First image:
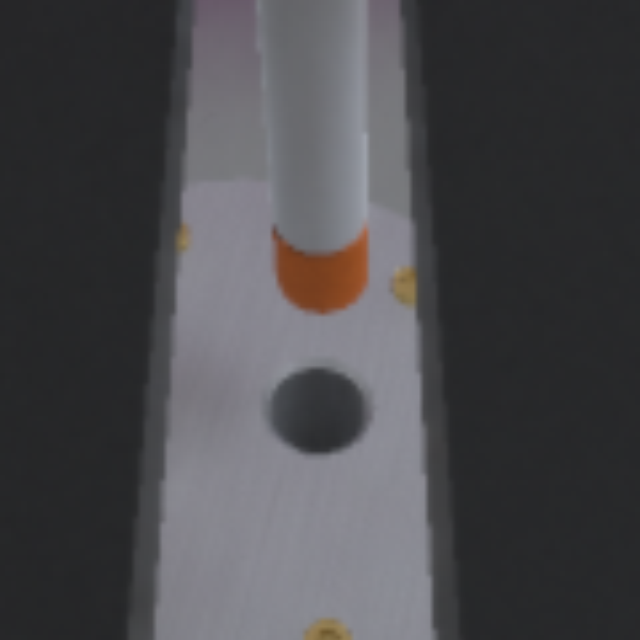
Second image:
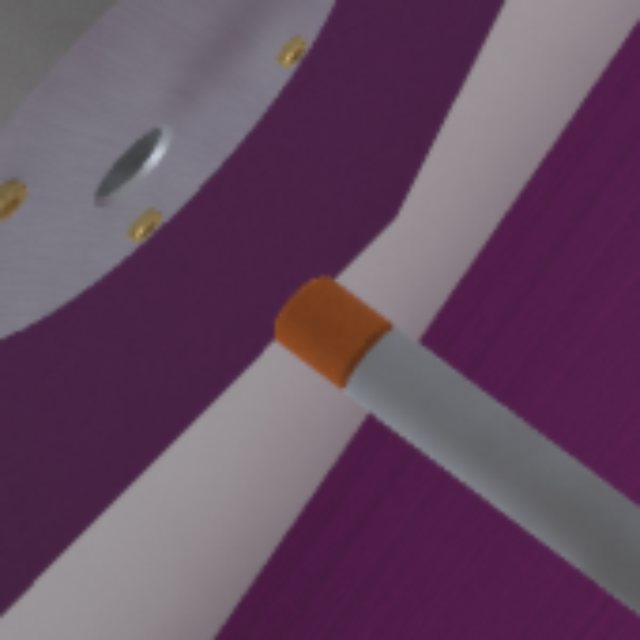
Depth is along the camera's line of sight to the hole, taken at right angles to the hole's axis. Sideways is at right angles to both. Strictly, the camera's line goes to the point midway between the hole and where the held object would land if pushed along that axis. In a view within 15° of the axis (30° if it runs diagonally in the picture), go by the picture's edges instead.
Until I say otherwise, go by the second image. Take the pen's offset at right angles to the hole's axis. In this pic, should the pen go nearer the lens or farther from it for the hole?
Farther
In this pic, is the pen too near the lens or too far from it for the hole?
Too near
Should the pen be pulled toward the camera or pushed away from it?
pushed
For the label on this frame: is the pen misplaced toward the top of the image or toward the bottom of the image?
Bottom
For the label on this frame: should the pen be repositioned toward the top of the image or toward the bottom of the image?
Top
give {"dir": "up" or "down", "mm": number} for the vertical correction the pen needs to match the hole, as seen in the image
{"dir": "up", "mm": 1}
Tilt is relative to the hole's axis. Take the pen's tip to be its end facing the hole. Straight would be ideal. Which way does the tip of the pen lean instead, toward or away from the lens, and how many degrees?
Away from the lens, 6°
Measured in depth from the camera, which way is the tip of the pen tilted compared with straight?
Away from the camera
